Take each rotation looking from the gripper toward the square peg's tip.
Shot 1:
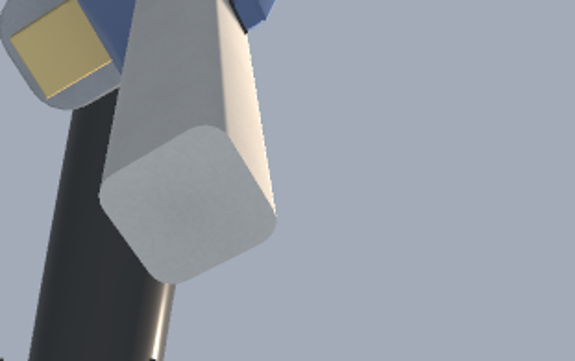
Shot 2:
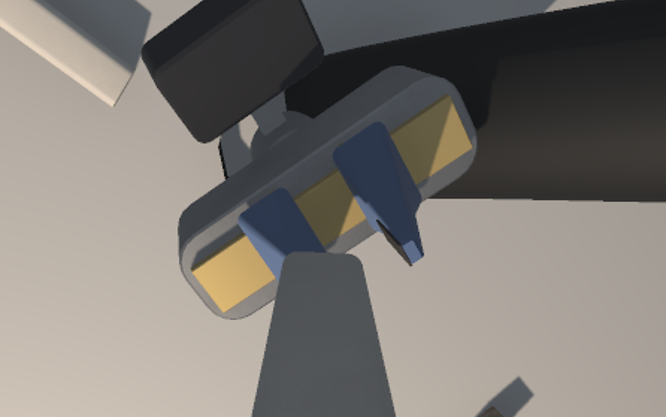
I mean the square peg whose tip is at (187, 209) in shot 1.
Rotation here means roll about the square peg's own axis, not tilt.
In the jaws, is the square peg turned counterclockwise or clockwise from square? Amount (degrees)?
clockwise, 2°
